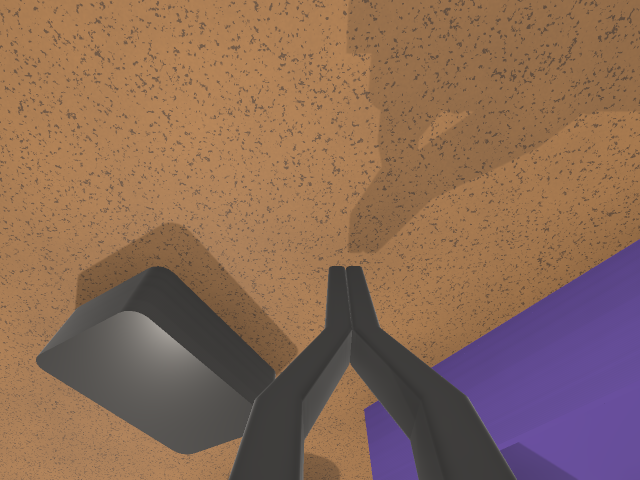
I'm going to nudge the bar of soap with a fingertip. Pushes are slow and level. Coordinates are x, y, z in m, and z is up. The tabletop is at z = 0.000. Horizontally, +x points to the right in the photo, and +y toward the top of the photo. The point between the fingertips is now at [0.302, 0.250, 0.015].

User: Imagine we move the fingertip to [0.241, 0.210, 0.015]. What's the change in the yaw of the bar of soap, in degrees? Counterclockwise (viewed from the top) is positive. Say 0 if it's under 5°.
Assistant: 0

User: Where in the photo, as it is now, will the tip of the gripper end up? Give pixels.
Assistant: [190, 364]

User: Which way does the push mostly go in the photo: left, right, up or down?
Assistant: left

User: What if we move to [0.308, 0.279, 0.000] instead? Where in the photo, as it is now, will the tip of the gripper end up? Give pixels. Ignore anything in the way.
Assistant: [362, 192]

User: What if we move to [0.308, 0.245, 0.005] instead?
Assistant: [358, 279]
